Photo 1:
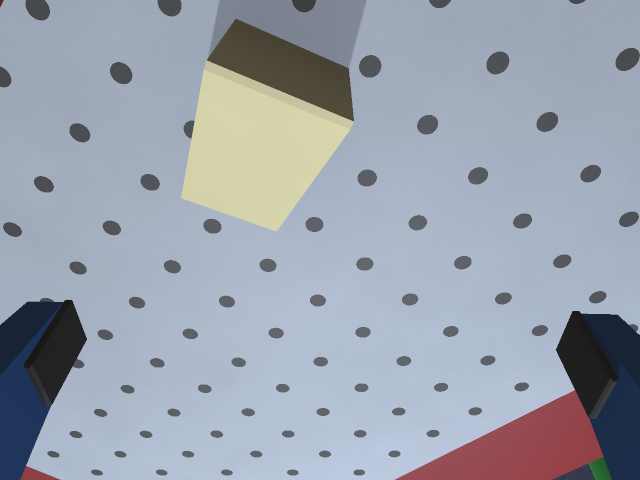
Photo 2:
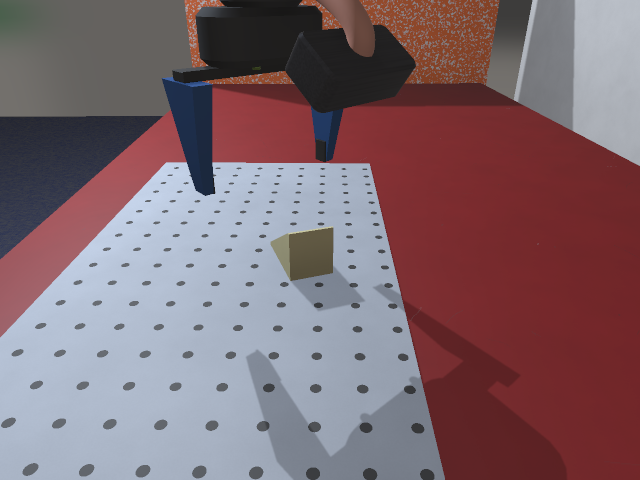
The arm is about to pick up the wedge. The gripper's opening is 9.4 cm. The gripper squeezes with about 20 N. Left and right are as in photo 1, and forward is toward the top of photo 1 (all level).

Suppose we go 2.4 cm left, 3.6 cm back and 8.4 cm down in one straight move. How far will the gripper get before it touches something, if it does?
About 8.3 cm
